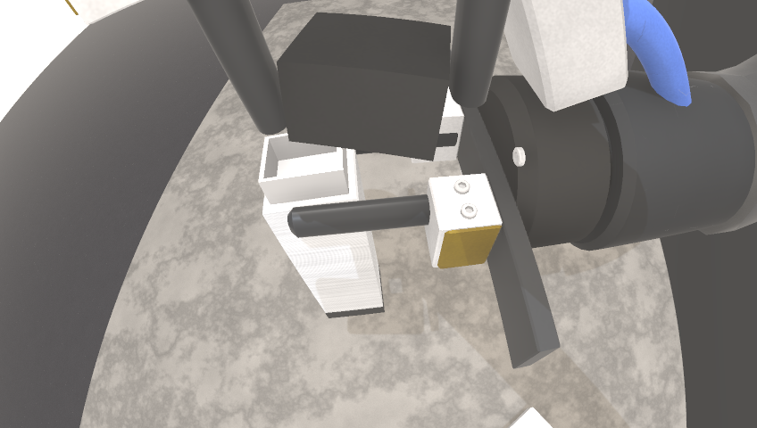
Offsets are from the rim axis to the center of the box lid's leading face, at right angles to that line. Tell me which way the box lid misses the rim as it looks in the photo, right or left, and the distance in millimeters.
Right, 18.8 millimeters
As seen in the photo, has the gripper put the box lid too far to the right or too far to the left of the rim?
It has put it too far to the right.
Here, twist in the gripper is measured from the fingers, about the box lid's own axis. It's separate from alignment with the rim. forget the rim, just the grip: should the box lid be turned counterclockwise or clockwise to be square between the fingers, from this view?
counterclockwise
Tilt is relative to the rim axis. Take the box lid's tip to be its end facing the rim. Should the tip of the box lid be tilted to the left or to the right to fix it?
The tip should be tilted to the right.
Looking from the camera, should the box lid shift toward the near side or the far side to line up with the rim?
Far side
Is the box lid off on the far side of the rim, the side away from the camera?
No
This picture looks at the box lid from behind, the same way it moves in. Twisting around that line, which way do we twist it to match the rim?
Counterclockwise.
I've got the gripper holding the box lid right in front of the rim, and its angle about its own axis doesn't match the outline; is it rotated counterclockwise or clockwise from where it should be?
It's rotated 15° clockwise from where it should be.
